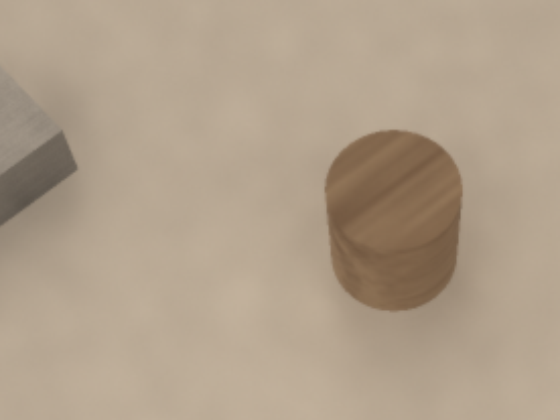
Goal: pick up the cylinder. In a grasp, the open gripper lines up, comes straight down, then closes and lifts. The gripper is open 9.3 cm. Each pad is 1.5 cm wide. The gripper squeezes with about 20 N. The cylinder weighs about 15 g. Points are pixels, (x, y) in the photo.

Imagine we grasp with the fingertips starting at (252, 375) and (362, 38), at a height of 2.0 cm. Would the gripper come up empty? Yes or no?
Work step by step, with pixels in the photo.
Way in: clear.
The fingers overlap it by 1.2 cm from their tips.
They meet a corner or a slope.
That's too steep for friction to hold.
Answer: Yes
